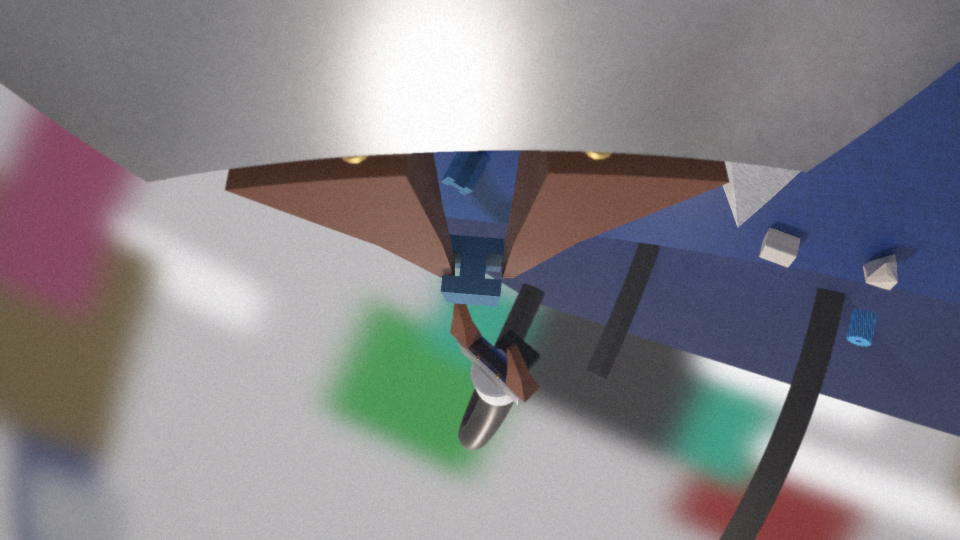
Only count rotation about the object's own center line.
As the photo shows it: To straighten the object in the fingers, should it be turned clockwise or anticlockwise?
anticlockwise

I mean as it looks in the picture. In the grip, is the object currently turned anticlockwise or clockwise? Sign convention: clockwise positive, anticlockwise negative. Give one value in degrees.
+6
